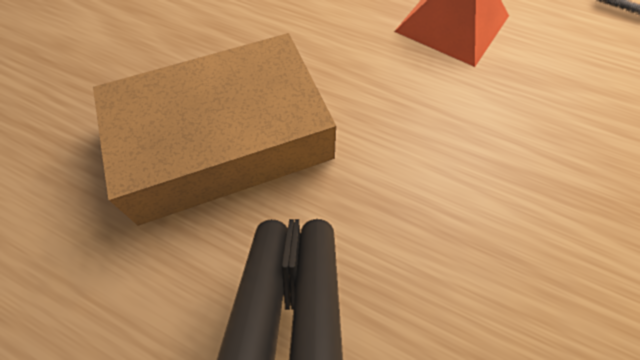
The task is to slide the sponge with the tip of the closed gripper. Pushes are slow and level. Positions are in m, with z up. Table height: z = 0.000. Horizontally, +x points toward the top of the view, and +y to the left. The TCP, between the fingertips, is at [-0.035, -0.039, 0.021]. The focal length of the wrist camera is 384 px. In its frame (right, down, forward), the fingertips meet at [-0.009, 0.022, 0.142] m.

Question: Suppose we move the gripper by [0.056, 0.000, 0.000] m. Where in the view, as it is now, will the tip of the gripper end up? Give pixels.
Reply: [299, 117]

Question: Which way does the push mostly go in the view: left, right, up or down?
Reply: up

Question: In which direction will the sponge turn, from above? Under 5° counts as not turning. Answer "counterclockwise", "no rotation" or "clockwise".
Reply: counterclockwise
